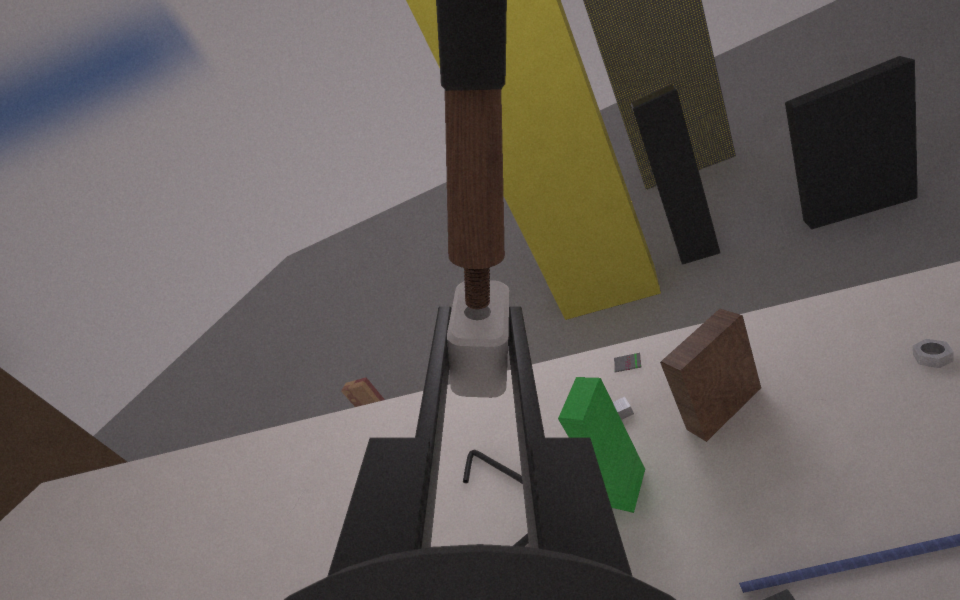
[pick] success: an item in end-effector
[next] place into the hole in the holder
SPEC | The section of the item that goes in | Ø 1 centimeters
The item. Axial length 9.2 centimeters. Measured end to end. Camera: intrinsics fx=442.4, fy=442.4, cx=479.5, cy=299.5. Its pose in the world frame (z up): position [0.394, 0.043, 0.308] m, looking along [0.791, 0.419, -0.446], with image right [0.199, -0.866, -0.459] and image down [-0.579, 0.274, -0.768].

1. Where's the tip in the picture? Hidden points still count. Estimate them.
[477, 302]

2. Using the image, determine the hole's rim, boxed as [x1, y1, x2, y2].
[464, 303, 490, 320]

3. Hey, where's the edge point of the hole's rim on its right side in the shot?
[490, 311]

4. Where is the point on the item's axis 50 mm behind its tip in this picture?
[474, 178]

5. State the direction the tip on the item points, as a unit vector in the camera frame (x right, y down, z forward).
[0.01, 0.83, 0.55]

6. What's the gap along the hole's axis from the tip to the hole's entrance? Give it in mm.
2.1 mm

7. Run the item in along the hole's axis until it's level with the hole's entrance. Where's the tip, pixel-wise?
[477, 307]

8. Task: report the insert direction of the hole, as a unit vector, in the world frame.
[0.00, 0.46, -0.89]

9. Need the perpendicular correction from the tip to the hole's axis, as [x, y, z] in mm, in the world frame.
[-3.0, -0.5, -0.3]

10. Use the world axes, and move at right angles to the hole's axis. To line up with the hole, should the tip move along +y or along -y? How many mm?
-y, 0.5 mm

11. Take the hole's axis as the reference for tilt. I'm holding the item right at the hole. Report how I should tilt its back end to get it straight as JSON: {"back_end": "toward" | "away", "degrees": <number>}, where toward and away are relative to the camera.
{"back_end": "toward", "degrees": 2.4}

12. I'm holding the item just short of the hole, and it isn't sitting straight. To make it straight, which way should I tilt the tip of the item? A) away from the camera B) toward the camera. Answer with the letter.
A

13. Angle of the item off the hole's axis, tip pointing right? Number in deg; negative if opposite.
0.2

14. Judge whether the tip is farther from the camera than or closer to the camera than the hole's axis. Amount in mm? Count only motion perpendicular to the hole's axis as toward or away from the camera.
Farther, 3.1 mm

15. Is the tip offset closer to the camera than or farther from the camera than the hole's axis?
Farther

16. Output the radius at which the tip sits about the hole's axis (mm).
3.1 mm
